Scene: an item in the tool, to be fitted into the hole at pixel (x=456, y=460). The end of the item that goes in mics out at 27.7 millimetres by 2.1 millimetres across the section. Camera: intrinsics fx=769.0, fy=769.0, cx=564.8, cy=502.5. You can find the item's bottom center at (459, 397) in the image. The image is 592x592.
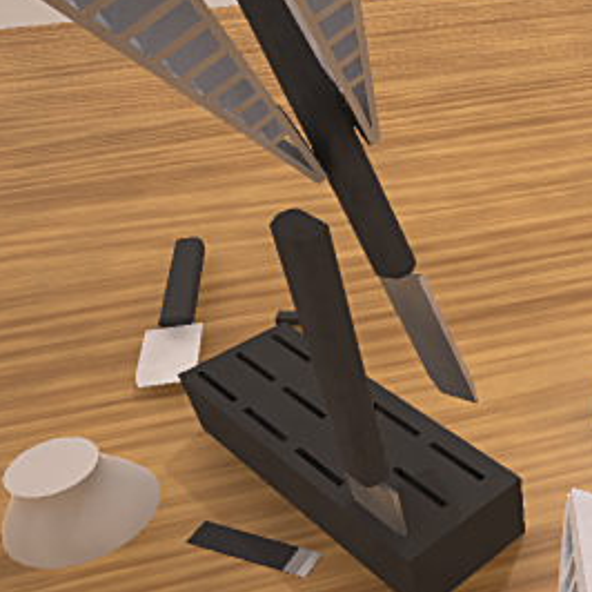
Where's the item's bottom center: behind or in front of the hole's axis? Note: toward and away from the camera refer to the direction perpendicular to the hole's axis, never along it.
behind
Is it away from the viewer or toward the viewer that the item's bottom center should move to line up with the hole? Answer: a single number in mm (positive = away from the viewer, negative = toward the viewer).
-5
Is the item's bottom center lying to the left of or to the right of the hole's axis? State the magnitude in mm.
right, 4 mm
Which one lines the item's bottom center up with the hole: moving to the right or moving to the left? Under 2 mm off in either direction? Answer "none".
left
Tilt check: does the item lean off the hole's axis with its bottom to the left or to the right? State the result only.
right
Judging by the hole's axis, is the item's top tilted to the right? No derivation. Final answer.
no
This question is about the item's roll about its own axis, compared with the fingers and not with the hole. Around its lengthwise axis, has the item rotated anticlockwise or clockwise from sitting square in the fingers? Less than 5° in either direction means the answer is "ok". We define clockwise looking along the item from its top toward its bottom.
anticlockwise
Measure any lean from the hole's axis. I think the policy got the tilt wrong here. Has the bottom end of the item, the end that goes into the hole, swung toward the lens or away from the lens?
toward
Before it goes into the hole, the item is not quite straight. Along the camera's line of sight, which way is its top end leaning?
Away from the camera
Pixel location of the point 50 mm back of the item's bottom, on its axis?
(395, 265)
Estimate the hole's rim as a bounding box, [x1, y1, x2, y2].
[428, 441, 485, 481]
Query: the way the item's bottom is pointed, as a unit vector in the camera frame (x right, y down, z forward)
[0.33, 0.76, 0.56]
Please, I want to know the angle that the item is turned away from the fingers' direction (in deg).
52°
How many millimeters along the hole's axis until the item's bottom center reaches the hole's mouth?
25 mm
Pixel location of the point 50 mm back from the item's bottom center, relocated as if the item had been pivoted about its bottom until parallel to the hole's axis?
(440, 269)
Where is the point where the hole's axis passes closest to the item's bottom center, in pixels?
(448, 408)
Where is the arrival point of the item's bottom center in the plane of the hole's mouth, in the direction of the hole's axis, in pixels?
(466, 449)
